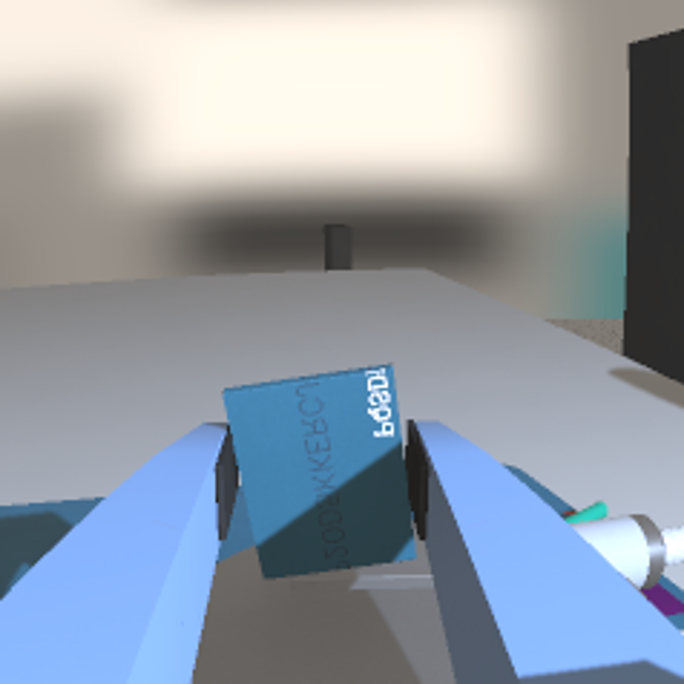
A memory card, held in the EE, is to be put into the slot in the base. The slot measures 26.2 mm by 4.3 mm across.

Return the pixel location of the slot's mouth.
(375, 582)

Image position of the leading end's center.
(339, 566)

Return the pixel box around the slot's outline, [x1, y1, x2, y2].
[292, 574, 458, 589]

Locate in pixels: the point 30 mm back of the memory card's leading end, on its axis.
(309, 391)

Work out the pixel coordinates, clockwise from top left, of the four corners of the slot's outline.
(293, 578), (454, 574), (458, 585), (292, 589)

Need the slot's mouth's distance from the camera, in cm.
14.5 cm

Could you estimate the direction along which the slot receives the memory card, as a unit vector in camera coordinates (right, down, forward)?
[0.02, 0.95, 0.30]

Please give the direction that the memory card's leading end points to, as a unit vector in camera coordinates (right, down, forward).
[0.15, 0.88, 0.46]

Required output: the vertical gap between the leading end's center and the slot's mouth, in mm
3.8 mm

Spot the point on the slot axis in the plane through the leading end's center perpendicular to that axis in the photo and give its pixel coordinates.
(375, 560)

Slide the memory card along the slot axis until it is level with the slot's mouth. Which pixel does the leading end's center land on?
(340, 588)

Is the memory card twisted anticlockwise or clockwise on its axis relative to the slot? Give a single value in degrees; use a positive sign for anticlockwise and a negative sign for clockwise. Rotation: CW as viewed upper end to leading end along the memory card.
0.0

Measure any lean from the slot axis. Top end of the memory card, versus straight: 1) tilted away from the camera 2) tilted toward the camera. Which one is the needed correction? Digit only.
1
